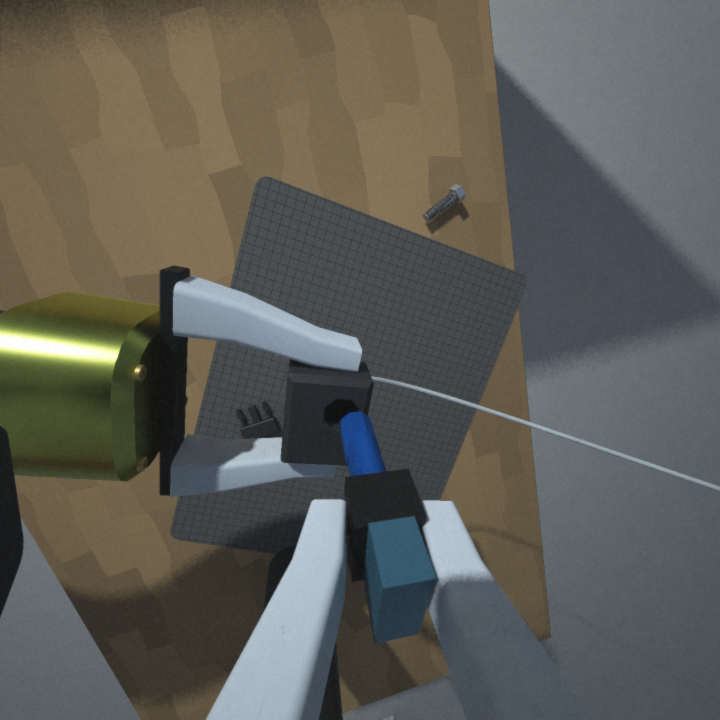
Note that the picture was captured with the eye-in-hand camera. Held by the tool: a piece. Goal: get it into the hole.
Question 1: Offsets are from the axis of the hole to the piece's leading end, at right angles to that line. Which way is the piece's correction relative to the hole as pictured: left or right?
Left
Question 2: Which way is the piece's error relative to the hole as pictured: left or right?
Right
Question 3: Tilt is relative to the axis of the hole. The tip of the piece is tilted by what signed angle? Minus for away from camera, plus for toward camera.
+11°
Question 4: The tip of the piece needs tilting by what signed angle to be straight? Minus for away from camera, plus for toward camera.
-11°
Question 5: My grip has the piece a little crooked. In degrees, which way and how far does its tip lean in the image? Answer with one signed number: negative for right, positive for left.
2°
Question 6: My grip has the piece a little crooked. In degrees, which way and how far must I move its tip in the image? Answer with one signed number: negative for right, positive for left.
-2°
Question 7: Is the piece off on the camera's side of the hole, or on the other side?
the other side
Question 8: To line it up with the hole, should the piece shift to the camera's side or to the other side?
the camera's side
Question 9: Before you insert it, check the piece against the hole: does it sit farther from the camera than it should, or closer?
Farther
